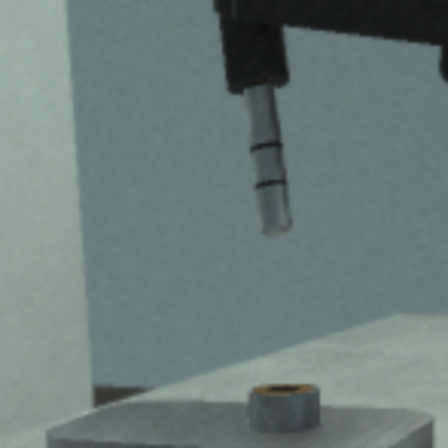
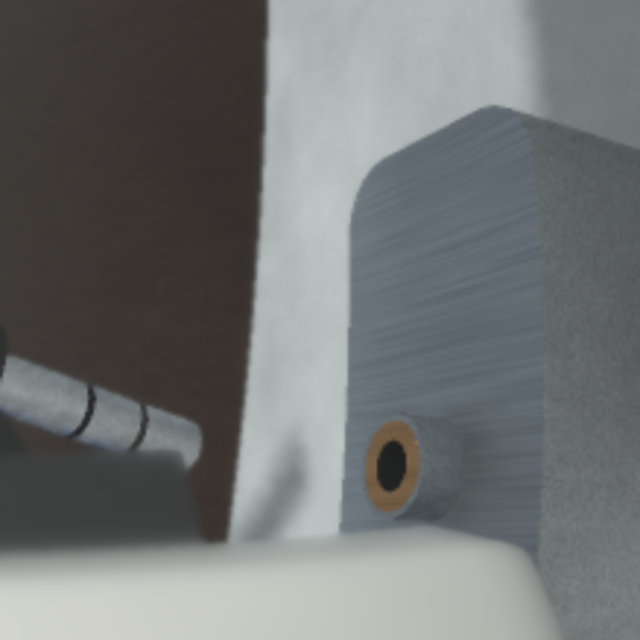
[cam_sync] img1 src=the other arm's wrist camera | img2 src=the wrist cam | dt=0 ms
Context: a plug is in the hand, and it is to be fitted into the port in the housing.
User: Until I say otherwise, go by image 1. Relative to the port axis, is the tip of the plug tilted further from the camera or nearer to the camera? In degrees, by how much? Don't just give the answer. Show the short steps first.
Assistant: If it were straight, the plug would be seen about 86° from end-on
It's seen about 101° from end-on
Its back end leans 101 - 86 = 15° further from the camera, so its tip points nearer to the camera
Answer: nearer, 15°

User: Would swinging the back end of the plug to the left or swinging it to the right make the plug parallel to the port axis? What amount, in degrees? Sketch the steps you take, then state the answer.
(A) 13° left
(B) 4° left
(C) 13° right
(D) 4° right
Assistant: Tip at (276, 233)
30 mm back along its center line: (258, 85)
If it were straight, that would be at (269, 77)
The difference has a component of 11.5 px to the left
At about 5.27 px/mm, that's 11.5 / 5.27 = 2.2 mm
Its back end leans asin(2.2 / 30) = 4° that way, so its tip points to the right
Answer: D

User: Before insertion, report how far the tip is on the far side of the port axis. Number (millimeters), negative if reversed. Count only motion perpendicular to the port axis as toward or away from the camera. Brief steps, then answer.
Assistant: Image 1: tip at (276, 233), port at (283, 389)
Image 2: tip at (189, 449), port at (391, 466)
Let g be the gap along the axis, d the offset away from image 1's camera, and s the offset to the right in image 1
s ≈ 0.1 mm
In image 1 it looks 30.4 mm out along the axis: 0.98 g + 0.17 d = 30.4
In image 2 it looks 24.4 mm out along the axis: 0.79 g - 0.53 d - 0.29 s = 24.4
Solving: g = 31.0 mm, d = 0.1 mm
Answer: +0.1
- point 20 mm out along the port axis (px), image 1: (278, 289)
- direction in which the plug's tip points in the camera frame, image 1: [0.10, 0.99, -0.10]
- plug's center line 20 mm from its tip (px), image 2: (53, 401)
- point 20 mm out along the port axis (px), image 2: (265, 455)
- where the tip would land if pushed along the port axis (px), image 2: (391, 466)
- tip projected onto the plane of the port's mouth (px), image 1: (284, 389)
